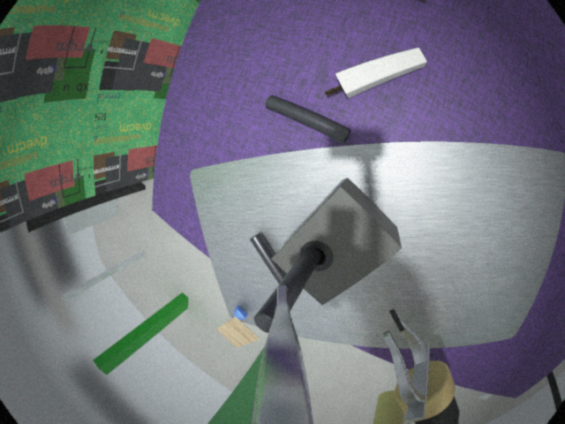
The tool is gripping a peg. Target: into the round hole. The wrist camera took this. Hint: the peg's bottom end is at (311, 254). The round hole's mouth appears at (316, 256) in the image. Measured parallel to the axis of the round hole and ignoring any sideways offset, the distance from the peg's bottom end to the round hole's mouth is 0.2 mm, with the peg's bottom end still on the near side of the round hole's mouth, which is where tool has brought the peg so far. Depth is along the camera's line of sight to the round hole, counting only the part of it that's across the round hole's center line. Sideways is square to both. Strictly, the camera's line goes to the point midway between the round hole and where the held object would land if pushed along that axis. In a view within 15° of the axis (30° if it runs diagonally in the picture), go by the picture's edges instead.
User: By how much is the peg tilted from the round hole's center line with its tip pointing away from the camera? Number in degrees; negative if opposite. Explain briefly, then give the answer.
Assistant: If it were straight, the peg would be seen about 34° from end-on
It's seen about 34° from end-on
Its back end leans 34 - 34 = 0°
So: 0

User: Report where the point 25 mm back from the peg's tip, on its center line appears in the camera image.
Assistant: (303, 267)

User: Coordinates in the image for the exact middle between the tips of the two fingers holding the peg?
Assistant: (282, 299)

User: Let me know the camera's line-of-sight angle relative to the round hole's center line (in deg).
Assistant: 34

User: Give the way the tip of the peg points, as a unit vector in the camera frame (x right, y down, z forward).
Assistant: [0.41, -0.30, 0.86]

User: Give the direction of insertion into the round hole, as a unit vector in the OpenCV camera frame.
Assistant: [0.41, -0.30, 0.86]

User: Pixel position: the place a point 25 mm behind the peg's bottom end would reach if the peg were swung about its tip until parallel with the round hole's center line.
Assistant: (303, 267)

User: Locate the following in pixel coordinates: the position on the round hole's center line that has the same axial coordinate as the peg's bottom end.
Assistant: (316, 257)

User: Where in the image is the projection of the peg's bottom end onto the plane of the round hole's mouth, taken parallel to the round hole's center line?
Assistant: (311, 254)
